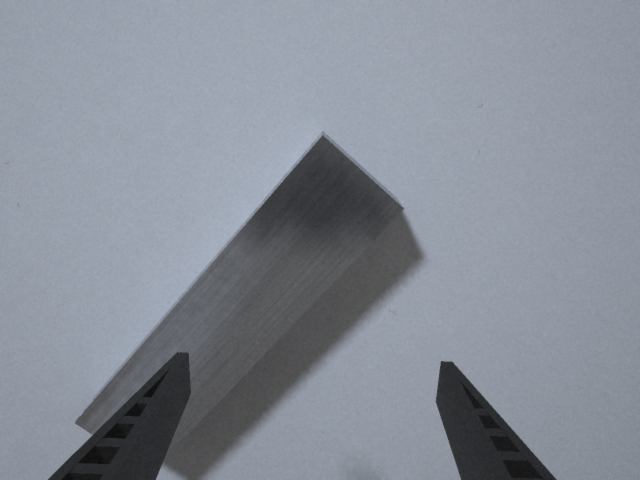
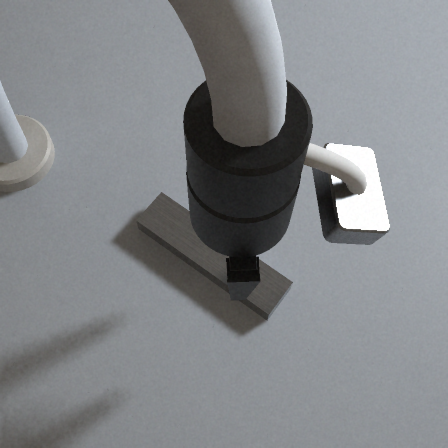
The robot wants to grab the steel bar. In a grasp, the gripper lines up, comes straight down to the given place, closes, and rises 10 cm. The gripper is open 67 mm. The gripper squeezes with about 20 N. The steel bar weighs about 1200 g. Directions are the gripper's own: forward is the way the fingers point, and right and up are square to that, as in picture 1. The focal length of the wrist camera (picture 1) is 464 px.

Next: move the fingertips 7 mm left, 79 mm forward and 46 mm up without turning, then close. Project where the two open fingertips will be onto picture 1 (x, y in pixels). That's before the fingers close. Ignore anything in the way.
[221, 160] and [387, 165]

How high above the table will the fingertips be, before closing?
6 mm

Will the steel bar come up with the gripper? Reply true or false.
false

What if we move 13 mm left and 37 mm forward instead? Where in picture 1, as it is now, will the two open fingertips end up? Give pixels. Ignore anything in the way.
[183, 310] and [376, 317]

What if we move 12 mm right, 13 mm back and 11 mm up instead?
[223, 366] and [507, 376]

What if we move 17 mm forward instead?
[205, 341] and [425, 349]
